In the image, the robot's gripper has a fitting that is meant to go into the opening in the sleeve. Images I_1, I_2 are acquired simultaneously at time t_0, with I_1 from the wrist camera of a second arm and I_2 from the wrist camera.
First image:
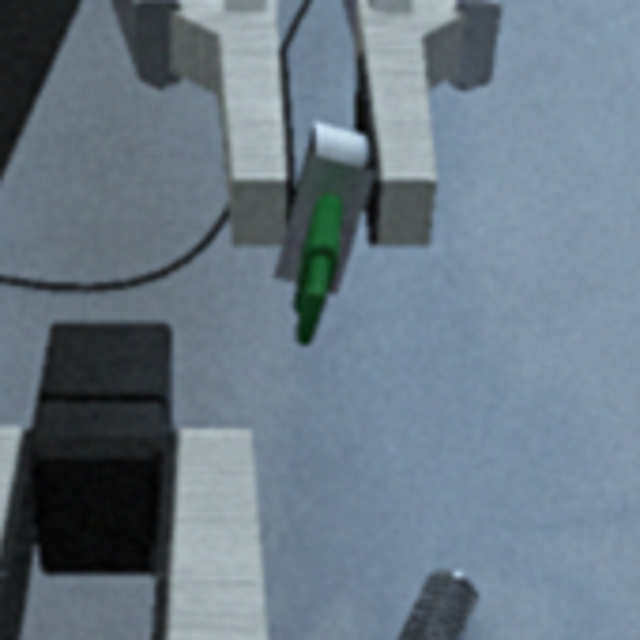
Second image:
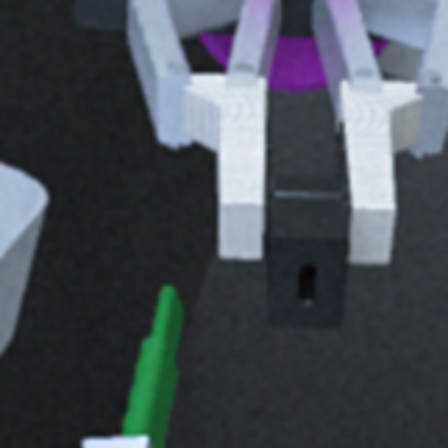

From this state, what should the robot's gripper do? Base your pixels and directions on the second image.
Tilt the fitting's rear end 5 degrees right and 11 degrees closer to the camera, pivoting on its tip. Roll it 14 degrees clockwise, as seen from its rear end. Move the fitting 24 mm right and 3 mm farther from the camera. Then slide it straight in.
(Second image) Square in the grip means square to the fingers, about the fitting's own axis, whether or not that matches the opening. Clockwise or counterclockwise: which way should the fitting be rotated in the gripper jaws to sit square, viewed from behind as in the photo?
Clockwise
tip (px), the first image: (309, 319)
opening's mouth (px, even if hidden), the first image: (113, 390)
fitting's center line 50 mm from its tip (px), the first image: (326, 202)
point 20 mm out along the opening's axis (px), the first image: (124, 303)
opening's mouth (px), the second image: (307, 284)
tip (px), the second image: (172, 301)
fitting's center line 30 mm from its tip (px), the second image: (144, 436)
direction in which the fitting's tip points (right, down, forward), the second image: [0.11, -0.78, 0.62]
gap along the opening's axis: 12 mm
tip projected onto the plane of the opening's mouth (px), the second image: (177, 265)
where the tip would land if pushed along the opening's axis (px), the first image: (312, 371)
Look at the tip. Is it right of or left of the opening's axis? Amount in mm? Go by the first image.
right, 24 mm
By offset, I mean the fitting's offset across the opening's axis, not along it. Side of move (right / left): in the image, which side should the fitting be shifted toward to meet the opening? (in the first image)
Left
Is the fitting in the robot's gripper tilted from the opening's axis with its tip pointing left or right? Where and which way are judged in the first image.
left
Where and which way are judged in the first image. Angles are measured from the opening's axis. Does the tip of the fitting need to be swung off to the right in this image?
Yes.
